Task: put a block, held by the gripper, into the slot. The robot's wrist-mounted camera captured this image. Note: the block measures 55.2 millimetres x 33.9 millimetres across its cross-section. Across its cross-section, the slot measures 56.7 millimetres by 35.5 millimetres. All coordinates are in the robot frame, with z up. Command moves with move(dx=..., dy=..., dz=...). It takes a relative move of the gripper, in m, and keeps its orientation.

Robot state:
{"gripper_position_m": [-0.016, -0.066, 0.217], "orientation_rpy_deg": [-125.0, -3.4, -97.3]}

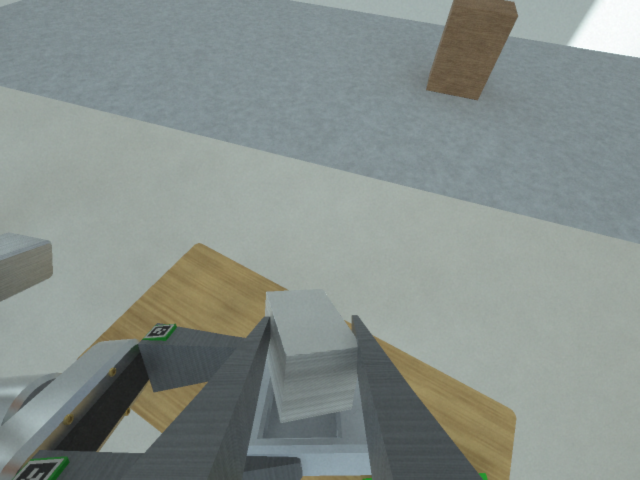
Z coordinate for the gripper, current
0.217
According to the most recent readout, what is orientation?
[-125.0, -3.4, -97.3]
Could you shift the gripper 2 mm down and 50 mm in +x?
move(dx=0.050, dy=0.000, dz=-0.002)
